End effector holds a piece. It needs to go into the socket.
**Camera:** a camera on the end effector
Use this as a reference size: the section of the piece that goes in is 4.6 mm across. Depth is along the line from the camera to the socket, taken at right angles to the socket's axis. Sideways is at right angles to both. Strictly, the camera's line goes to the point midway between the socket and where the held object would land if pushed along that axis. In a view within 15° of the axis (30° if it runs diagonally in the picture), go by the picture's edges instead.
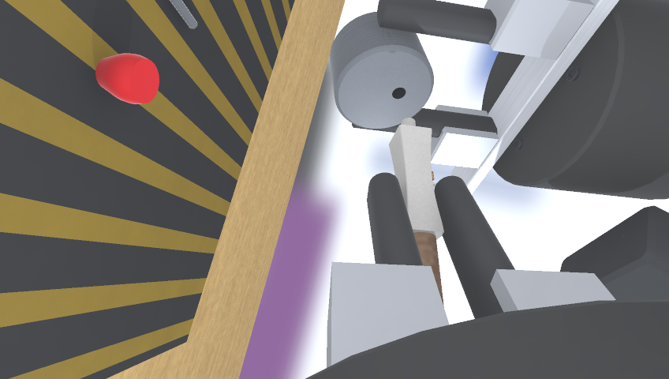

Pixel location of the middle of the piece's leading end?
[408, 121]
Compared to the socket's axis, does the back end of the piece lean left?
yes
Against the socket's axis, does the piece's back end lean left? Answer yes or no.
yes
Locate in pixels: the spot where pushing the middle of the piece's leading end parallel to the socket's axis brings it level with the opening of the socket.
[398, 93]
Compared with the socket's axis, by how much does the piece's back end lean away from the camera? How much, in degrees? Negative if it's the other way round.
7
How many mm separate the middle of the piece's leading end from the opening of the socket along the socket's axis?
15.6 mm
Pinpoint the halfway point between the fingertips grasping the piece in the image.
[414, 193]
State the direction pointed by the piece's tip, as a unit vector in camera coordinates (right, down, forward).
[0.03, -0.88, 0.47]
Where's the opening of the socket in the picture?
[398, 93]
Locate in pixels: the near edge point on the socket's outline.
[397, 88]
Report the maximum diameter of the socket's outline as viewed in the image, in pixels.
14 px
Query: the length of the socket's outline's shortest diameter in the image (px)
11 px
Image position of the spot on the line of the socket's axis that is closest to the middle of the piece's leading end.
[408, 121]
